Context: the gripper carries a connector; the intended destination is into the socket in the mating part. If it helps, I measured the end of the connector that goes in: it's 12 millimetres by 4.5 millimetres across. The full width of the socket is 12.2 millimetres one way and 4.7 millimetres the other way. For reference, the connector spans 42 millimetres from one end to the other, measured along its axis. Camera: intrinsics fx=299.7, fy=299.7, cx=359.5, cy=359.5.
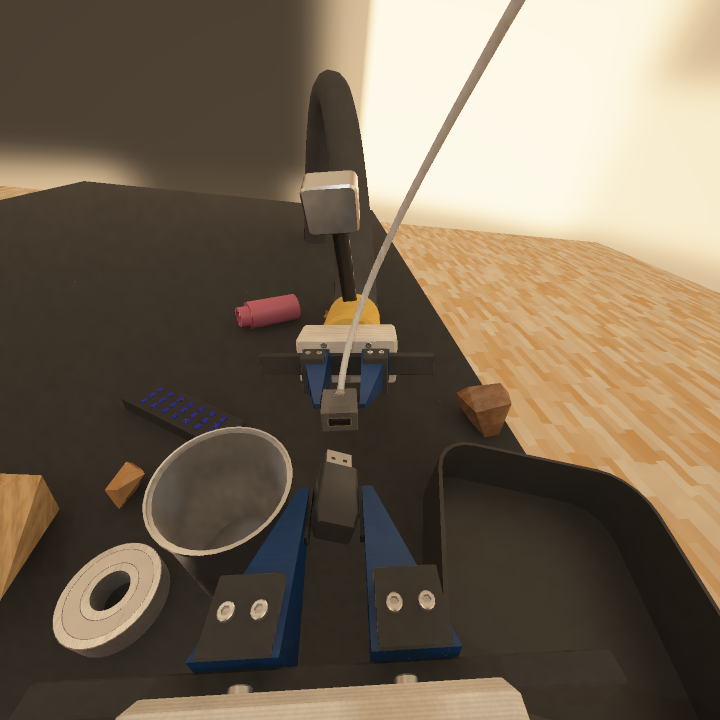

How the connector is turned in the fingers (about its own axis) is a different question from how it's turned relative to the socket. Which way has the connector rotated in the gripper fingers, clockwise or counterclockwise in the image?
Clockwise
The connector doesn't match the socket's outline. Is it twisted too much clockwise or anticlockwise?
clockwise
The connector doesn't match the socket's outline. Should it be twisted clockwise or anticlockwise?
anticlockwise
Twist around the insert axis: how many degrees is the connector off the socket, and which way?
19°, clockwise
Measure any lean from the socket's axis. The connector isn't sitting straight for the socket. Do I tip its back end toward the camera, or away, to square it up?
Away
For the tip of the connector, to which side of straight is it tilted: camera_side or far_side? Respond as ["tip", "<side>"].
["tip", "far_side"]
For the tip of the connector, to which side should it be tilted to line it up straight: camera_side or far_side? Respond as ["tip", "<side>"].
["tip", "camera_side"]
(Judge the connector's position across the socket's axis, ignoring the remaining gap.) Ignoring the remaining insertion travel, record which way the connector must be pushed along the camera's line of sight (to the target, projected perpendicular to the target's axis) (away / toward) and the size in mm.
Away, 2.4 mm
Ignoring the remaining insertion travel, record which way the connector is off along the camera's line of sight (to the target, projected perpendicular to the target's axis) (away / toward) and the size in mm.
Toward, 2.4 mm
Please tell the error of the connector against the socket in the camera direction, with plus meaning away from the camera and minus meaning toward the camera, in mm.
-2.4 mm
